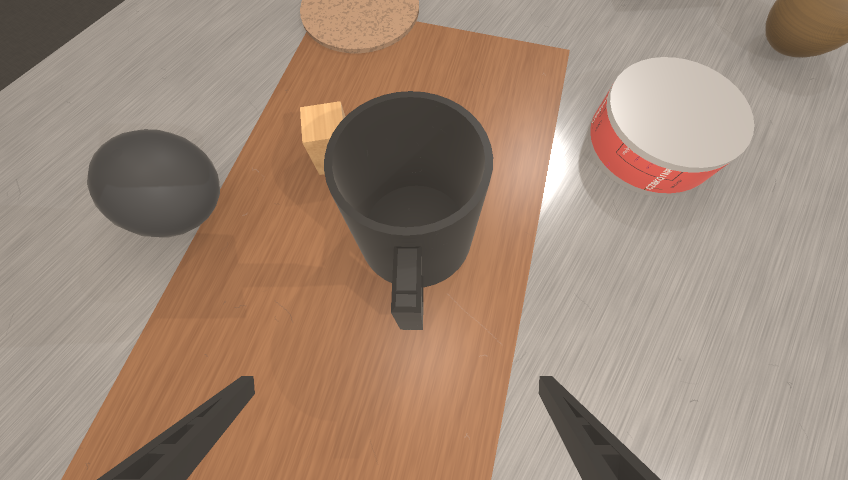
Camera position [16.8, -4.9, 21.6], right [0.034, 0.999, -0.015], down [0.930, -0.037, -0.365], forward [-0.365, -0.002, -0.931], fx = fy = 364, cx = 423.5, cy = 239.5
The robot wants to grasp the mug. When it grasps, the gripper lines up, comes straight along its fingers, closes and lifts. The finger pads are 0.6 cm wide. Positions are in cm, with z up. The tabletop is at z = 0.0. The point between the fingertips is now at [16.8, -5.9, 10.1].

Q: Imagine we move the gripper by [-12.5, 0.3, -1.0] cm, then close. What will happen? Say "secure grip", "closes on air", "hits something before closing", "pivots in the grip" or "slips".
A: closes on air

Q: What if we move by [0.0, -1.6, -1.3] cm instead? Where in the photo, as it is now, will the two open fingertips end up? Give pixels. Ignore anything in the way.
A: [223, 386] and [478, 386]

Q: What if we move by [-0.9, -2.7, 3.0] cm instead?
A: [80, 347] and [448, 346]

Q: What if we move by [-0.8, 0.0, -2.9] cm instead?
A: [292, 361] and [513, 361]

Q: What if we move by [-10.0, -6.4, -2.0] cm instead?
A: [163, 150] and [349, 148]

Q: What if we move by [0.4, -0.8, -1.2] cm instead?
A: [245, 397] and [505, 397]
